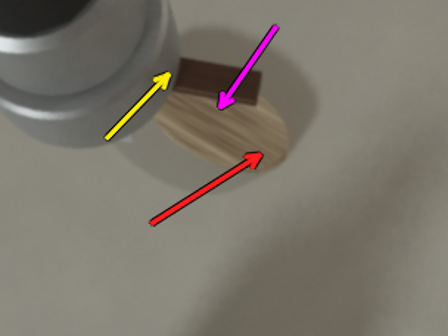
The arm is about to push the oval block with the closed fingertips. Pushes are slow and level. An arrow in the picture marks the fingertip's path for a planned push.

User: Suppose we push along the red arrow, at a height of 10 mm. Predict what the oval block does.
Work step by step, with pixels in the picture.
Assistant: The push goes from (152, 222) to (259, 155).
In the picture, it goes mostly right.
The center of mass is at (214, 116).
The push's line passes below the center of mass.
Pushing right, below the center of mass, turns it counterclockwise.
Answer: It slides, and turns counterclockwise by about 35° (seen from above).
